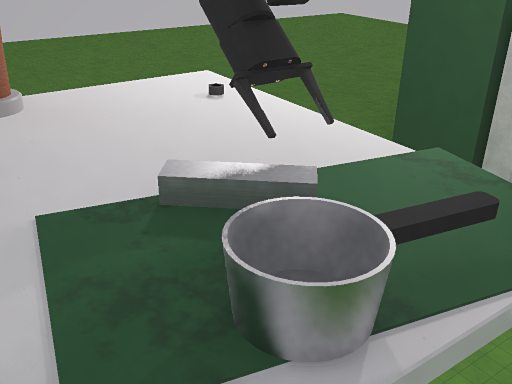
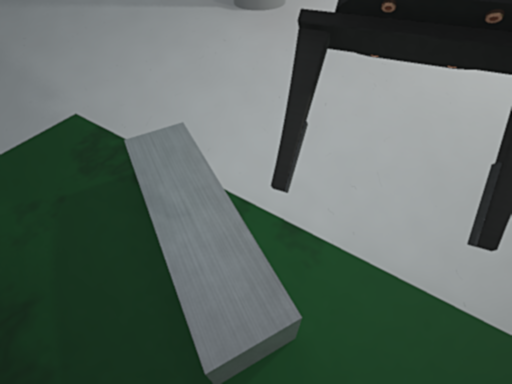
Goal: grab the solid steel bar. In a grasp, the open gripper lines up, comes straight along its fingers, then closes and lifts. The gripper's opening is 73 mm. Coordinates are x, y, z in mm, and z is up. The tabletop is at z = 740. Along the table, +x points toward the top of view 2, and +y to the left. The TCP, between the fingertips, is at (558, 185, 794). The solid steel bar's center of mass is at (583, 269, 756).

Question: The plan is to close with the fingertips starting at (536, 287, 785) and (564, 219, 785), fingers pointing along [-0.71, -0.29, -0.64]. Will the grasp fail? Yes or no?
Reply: Yes
